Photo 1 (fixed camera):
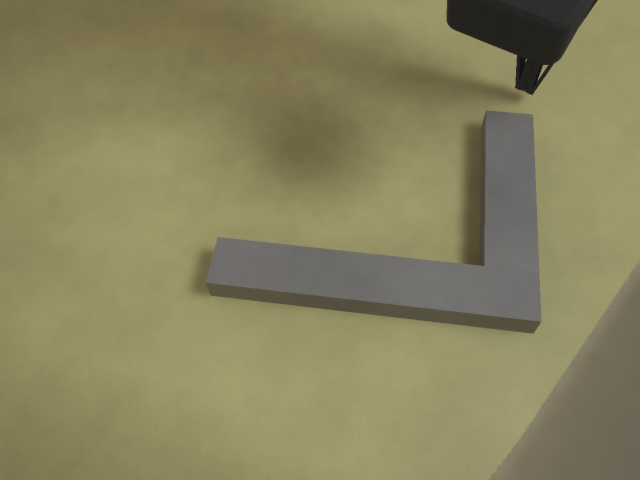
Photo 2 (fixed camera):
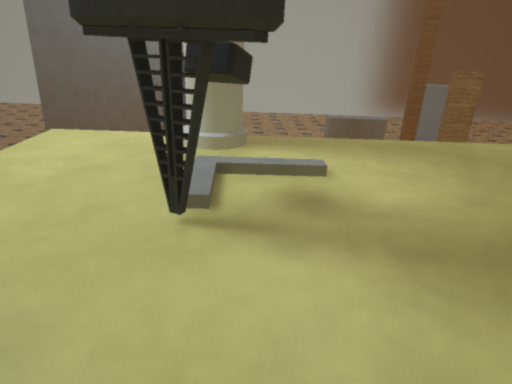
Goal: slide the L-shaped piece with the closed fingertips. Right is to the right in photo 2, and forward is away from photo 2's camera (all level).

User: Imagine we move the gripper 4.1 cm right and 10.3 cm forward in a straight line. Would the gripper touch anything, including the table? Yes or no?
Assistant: Yes
